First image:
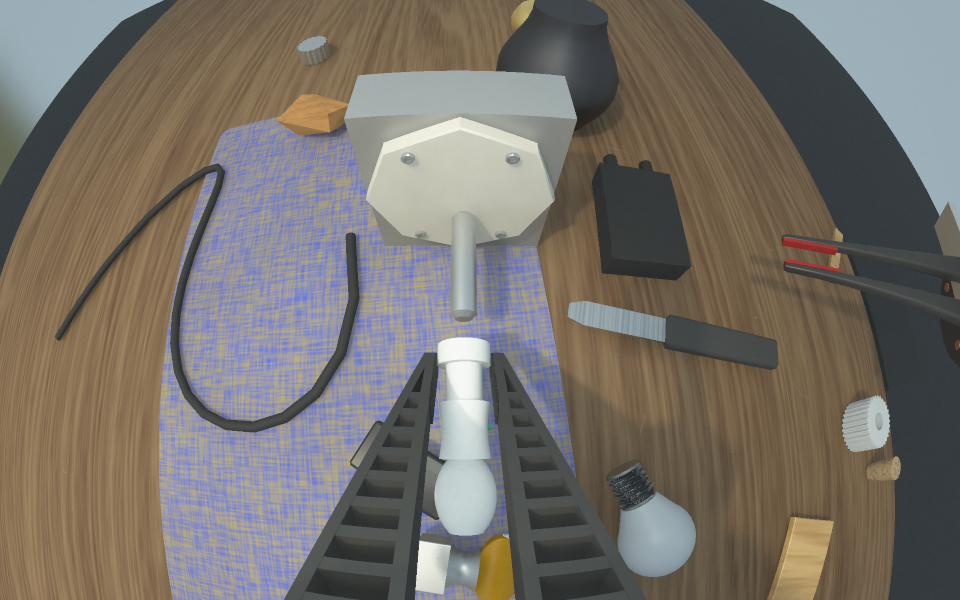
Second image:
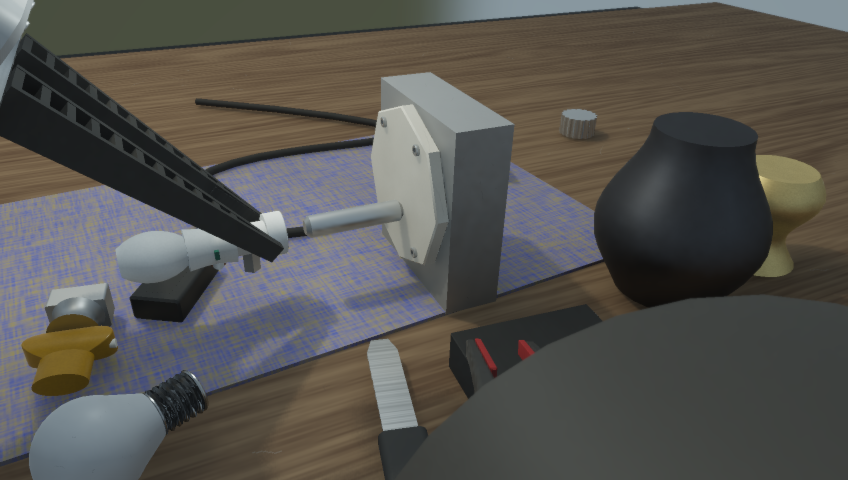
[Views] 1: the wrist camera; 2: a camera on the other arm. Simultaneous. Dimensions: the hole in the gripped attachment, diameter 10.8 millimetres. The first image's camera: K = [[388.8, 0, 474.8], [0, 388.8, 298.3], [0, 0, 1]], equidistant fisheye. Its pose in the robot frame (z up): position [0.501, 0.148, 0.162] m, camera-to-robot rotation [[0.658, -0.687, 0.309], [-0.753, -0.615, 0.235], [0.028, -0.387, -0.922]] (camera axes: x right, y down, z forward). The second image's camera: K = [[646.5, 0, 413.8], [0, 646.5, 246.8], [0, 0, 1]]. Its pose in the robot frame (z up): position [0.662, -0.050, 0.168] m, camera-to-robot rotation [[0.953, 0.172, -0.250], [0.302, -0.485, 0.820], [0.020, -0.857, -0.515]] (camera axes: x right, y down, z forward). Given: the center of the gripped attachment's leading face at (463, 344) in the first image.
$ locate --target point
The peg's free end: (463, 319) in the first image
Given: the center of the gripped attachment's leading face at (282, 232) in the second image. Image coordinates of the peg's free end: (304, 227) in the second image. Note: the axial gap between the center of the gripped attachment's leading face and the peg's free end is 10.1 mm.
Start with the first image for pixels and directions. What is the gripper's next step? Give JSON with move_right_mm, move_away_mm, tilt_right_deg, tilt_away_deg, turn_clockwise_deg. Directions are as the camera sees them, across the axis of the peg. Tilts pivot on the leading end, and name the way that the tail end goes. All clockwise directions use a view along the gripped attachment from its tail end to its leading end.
{"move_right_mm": -0.1, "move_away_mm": 0.0, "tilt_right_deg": 0, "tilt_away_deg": 0, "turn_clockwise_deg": 0}

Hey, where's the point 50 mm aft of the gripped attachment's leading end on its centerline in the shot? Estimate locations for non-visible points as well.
(465, 481)

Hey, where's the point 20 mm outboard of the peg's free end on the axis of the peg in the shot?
(463, 370)

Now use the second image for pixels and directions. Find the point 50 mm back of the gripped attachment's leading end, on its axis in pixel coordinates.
(166, 254)

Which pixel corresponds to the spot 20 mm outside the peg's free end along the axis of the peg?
(260, 236)

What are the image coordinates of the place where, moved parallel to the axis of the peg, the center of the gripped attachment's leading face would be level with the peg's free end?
(304, 227)

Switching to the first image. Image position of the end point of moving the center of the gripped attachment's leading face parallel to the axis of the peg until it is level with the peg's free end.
(463, 319)
